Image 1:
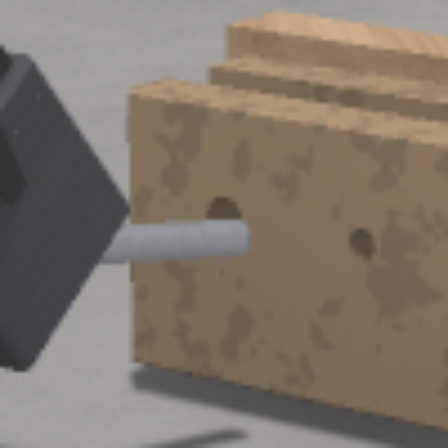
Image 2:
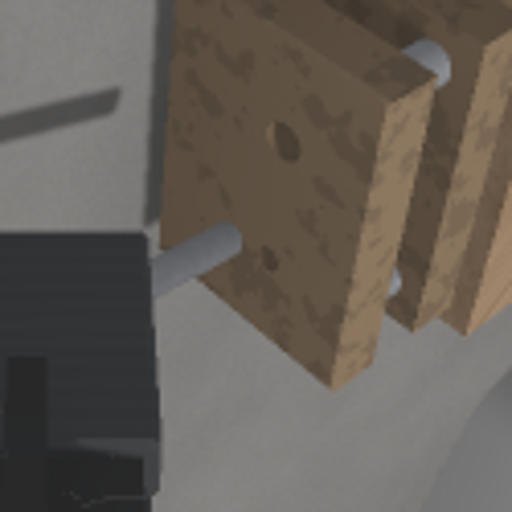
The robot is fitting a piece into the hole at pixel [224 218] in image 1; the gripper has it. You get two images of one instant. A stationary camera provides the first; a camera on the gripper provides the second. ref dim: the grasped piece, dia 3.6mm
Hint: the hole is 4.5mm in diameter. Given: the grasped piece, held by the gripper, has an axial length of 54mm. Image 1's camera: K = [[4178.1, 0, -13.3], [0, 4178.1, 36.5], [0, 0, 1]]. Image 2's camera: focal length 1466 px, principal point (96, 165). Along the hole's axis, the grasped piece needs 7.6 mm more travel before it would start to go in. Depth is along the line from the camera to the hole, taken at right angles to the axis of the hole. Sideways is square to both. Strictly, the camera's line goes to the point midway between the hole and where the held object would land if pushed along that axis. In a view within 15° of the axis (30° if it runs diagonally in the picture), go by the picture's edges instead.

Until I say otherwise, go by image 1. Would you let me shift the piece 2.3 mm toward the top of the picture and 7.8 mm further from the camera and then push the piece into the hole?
Not yet. Swing the piece's back end 12° toward the bottom of the picture and 12° nearer to the camera, pivoting on its leading end. Then make that move, and guide it straight in.
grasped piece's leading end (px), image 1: (241, 237)
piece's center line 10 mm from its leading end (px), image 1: (157, 242)
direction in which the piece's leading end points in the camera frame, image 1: [0.83, -0.02, 0.55]
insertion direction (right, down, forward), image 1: [0.66, -0.17, 0.73]
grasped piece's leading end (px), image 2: (230, 237)
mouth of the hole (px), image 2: (284, 142)
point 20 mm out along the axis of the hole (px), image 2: (135, 232)
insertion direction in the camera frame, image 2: [0.76, -0.43, 0.48]
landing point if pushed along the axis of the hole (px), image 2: (282, 204)
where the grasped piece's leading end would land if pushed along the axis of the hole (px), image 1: (289, 221)
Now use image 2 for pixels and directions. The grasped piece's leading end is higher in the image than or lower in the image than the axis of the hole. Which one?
lower
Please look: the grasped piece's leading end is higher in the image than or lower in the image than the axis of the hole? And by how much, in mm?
lower, 5.3 mm
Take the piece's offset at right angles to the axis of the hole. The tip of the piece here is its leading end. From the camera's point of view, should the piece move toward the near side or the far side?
Toward the near side.
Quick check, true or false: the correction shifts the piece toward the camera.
True
